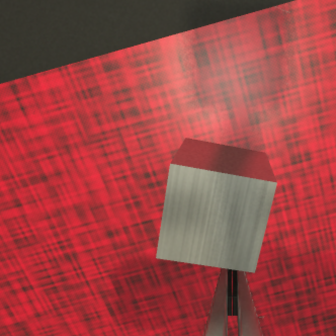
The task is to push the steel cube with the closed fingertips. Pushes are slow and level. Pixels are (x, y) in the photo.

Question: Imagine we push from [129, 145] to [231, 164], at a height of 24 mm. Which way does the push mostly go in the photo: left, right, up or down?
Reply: right

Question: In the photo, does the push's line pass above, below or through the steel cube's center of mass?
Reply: Above it

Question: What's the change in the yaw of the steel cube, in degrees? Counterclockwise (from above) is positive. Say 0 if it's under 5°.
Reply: -44
